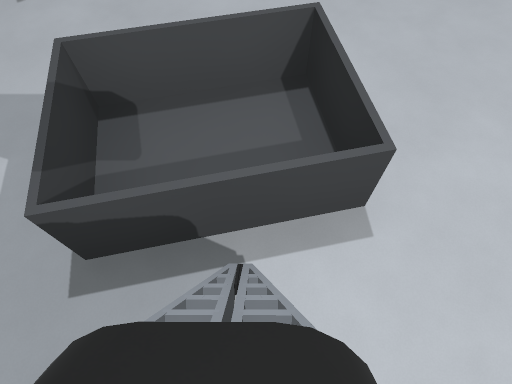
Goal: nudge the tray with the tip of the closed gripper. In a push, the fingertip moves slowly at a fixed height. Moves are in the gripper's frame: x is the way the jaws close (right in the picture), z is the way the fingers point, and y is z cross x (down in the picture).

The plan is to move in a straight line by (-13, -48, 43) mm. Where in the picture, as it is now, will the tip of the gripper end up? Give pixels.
(219, 154)

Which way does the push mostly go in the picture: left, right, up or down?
up

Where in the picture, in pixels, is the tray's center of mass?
(211, 131)

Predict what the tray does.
It slides along with almost no turn.
